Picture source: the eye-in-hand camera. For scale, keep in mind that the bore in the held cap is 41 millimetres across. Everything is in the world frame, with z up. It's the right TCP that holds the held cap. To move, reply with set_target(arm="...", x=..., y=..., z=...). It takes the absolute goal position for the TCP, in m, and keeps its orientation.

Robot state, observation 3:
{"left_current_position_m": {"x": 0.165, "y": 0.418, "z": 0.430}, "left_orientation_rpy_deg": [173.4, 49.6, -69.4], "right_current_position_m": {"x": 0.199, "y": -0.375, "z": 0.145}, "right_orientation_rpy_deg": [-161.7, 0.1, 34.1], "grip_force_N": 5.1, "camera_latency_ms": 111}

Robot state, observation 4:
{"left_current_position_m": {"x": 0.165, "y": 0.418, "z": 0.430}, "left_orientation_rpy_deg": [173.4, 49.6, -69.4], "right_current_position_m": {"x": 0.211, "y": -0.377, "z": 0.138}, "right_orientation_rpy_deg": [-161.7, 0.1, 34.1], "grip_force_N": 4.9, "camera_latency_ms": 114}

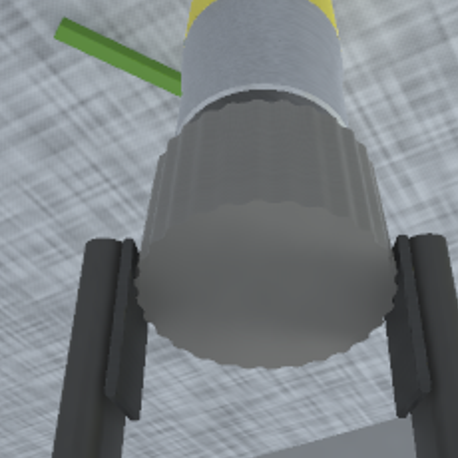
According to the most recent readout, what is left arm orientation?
[173.4, 49.6, -69.4]
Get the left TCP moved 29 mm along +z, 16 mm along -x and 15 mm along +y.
set_target(arm="left", x=0.149, y=0.433, z=0.459)
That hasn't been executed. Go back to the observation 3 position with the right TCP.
set_target(arm="right", x=0.199, y=-0.375, z=0.145)
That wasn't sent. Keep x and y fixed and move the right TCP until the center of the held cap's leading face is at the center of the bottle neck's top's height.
set_target(arm="right", x=0.211, y=-0.377, z=0.129)
